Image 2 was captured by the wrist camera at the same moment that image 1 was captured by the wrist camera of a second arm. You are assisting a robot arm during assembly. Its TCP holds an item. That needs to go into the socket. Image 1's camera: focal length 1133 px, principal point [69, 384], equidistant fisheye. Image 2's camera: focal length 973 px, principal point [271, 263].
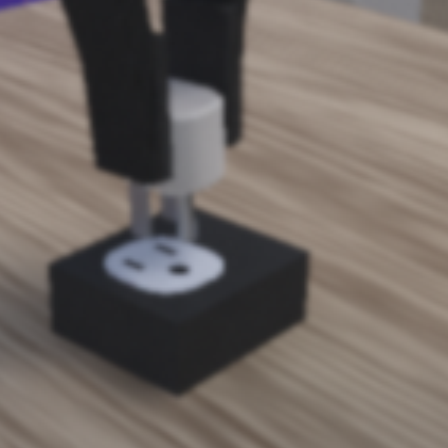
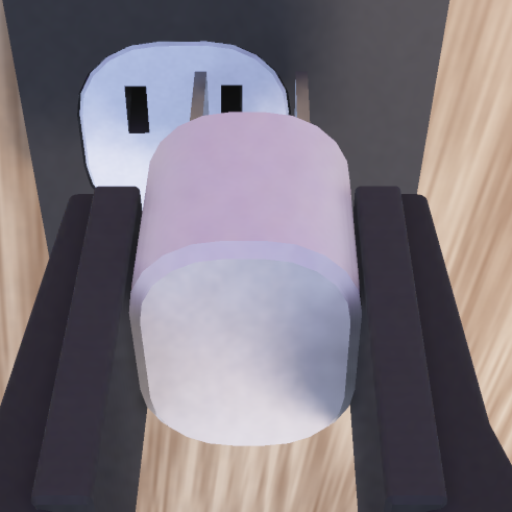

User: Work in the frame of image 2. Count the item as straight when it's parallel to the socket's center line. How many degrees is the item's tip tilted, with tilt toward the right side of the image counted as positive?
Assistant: 3°
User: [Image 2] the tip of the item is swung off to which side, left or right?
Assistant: right
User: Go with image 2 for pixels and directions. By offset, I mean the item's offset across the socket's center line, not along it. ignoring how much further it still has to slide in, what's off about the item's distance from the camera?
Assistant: it's too close
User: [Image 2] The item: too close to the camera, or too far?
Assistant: Too close
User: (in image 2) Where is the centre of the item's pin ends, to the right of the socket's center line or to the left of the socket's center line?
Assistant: right
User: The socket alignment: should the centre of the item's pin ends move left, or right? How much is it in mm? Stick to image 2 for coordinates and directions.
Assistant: left, 9 mm
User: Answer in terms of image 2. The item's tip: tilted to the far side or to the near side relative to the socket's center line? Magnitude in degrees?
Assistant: 0°
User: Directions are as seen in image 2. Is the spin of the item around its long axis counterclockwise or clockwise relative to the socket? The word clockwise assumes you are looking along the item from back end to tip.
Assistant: counterclockwise
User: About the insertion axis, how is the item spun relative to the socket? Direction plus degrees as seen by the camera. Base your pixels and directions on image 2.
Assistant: CCW 2°
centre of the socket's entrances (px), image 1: [163, 262]
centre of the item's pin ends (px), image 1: [170, 233]
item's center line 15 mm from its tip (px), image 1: [168, 184]
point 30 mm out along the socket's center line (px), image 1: [163, 160]
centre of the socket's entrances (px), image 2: [185, 140]
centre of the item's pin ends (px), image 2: [252, 123]
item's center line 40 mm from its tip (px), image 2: [246, 352]
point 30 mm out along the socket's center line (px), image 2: [185, 295]
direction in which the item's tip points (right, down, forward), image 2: [0.00, -0.69, 0.72]
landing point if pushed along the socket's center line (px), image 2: [250, 106]
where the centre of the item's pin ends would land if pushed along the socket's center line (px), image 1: [170, 246]
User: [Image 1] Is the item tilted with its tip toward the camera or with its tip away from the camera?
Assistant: It's tilted 2° with its tip away from the camera.
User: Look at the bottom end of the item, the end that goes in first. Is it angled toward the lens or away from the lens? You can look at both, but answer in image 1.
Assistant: away
